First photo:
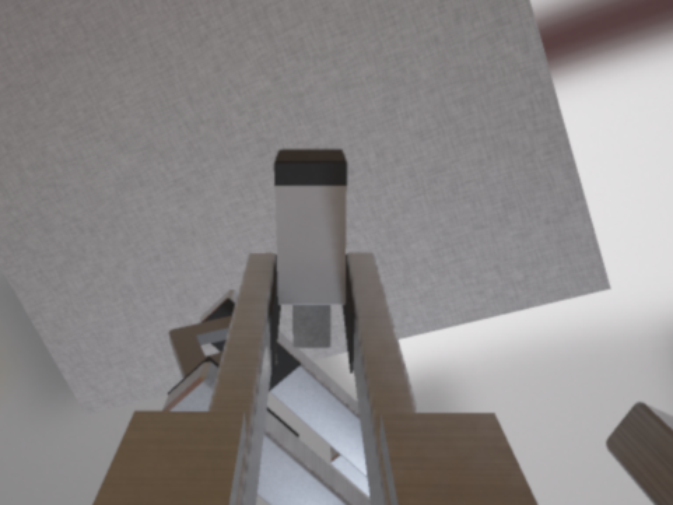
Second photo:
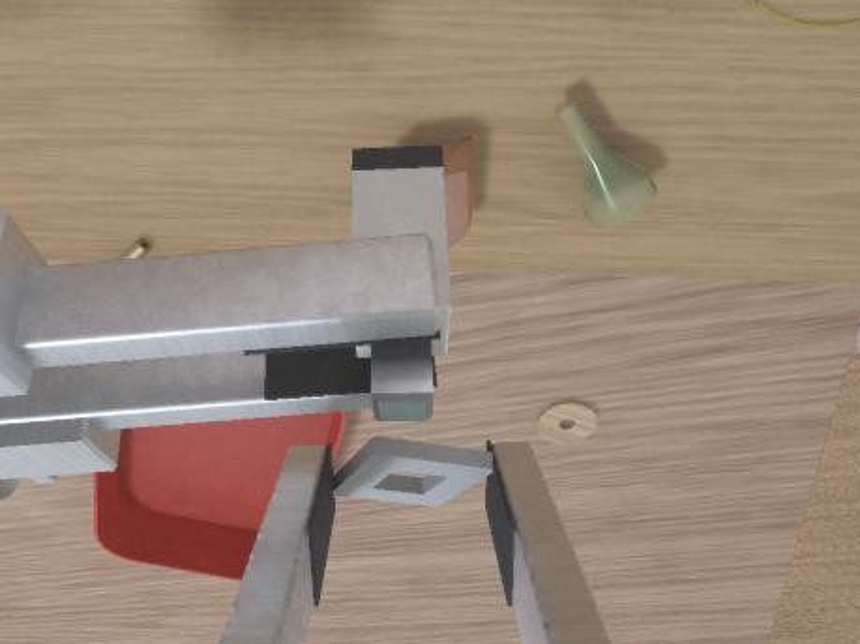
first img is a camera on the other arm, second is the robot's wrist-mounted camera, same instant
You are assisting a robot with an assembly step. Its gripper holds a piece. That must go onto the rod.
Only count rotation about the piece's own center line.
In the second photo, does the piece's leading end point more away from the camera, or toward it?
away

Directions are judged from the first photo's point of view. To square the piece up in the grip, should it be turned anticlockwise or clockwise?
clockwise

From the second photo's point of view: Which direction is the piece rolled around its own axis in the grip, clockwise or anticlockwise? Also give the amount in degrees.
24.7° clockwise
